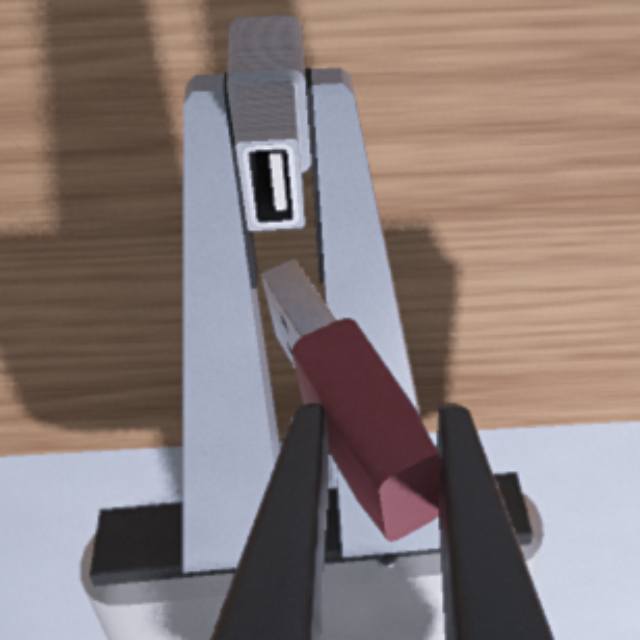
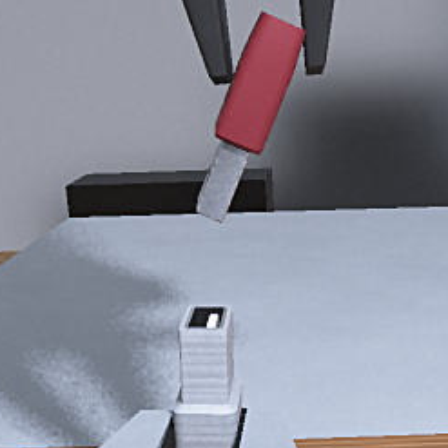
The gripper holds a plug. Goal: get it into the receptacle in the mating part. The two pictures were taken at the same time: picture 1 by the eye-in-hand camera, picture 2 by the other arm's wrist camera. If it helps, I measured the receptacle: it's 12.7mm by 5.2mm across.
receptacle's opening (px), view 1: [271, 186]
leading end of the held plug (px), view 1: [285, 298]
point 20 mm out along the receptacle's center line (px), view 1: [273, 294]
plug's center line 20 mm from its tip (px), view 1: [361, 417]
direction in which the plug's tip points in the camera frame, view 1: [-0.48, -0.61, 0.63]
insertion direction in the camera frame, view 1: [-0.10, -0.69, 0.71]
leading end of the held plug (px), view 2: [209, 210]
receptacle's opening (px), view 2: [206, 317]
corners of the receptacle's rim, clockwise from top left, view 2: [195, 307], [224, 307], [218, 328], [187, 327]
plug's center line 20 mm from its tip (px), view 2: [255, 92]
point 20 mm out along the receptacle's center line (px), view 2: [203, 200]
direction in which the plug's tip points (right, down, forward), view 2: [-0.39, 0.86, 0.33]
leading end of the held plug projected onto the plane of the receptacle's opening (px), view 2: [212, 321]
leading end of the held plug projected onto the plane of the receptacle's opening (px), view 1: [282, 198]
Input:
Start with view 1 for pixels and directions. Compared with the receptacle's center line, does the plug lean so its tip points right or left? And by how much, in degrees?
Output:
23 degrees left
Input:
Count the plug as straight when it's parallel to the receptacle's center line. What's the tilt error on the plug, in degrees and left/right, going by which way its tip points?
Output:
23° left
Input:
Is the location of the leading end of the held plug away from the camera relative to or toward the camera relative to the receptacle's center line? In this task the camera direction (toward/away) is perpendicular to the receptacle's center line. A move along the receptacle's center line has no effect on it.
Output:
away
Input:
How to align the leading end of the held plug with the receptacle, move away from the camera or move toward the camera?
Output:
toward
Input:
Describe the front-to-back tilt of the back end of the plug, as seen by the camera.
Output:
Leaning toward the camera
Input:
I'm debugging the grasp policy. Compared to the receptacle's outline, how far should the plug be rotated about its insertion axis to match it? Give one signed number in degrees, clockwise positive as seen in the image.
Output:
5°
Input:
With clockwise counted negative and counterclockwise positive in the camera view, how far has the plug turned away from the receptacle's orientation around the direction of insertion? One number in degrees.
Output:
+5°
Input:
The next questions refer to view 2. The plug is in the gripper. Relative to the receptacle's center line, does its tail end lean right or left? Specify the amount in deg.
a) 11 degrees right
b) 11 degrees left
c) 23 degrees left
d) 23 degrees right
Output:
d
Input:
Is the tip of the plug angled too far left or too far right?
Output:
Too far left
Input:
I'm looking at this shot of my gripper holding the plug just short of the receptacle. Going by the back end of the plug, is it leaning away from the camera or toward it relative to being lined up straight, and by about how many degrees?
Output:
Toward the camera, 2°
